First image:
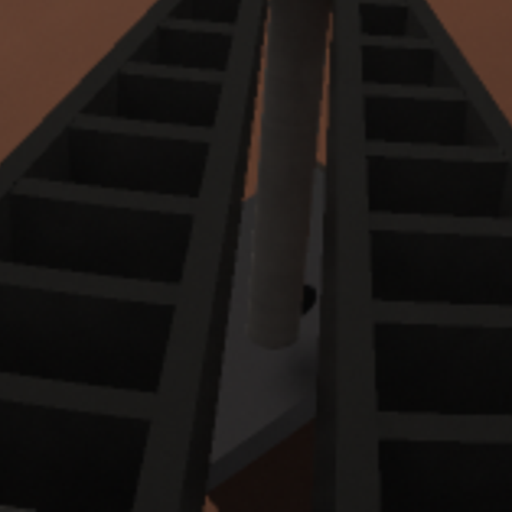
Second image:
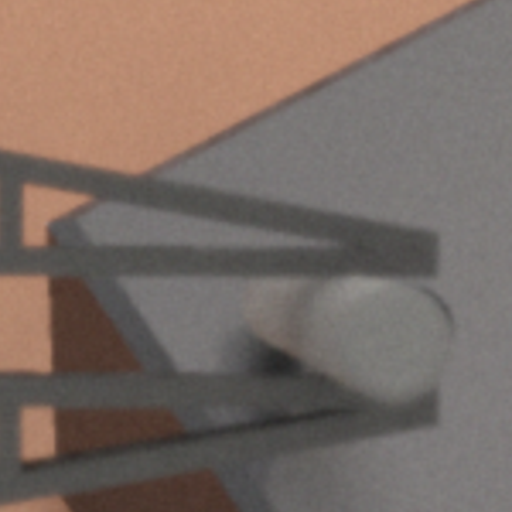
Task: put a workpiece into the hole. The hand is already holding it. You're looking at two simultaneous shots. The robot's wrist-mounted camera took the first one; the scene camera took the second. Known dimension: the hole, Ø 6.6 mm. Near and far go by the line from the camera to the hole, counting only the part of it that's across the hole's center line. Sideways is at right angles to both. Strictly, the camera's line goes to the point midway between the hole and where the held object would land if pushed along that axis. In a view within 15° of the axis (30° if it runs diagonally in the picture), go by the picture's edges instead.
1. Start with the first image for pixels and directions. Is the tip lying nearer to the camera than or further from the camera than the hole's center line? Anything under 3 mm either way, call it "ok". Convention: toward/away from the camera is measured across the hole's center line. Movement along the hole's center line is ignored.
nearer

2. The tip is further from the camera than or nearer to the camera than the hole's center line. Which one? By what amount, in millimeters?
nearer, 8 mm
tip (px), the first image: (272, 335)
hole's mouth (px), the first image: (290, 303)
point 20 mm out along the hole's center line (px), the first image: (211, 178)
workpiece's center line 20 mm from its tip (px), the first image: (284, 191)
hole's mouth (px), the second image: (405, 327)
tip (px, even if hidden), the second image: (282, 303)
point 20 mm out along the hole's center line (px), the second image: (428, 187)
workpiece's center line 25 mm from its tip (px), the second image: (313, 314)
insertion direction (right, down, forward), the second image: [0.00, 0.53, 0.85]
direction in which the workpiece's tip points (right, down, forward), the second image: [-0.03, 0.05, 1.00]
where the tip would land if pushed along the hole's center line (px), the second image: (280, 324)
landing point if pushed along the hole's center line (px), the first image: (285, 354)
